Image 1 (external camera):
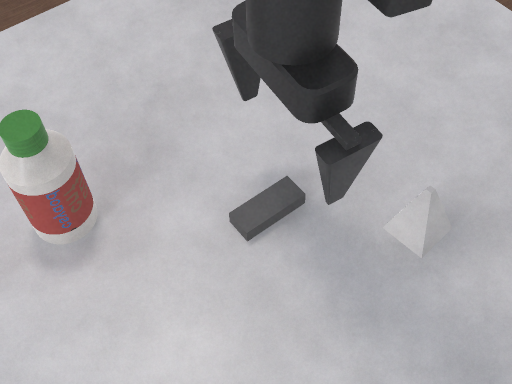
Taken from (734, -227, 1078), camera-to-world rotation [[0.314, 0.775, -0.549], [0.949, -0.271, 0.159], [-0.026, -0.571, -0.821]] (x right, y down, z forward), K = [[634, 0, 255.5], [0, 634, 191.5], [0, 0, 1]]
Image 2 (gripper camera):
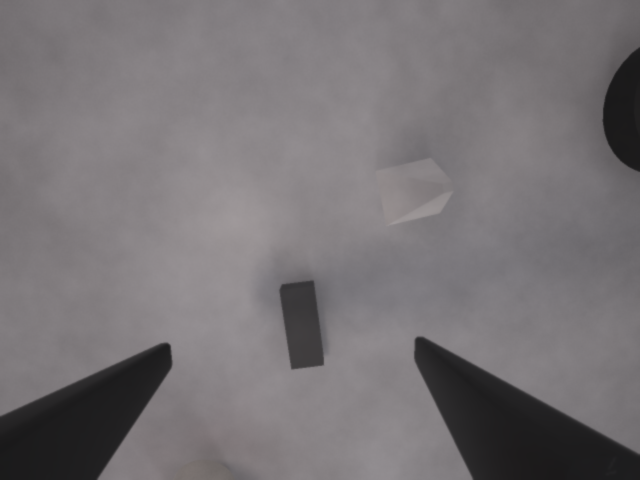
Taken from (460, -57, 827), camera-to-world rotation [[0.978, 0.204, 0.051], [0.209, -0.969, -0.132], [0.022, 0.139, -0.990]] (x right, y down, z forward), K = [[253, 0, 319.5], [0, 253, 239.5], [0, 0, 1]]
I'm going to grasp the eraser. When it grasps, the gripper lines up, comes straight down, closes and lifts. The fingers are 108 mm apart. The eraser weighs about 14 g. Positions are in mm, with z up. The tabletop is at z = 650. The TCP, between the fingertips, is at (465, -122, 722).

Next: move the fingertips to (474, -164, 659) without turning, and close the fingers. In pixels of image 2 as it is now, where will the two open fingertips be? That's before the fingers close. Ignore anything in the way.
(226, 359) and (377, 355)

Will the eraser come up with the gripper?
Yes

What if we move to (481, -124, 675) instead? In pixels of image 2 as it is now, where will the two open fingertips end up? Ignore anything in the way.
(239, 317) and (409, 314)

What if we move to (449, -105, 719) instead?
(144, 309) and (388, 303)
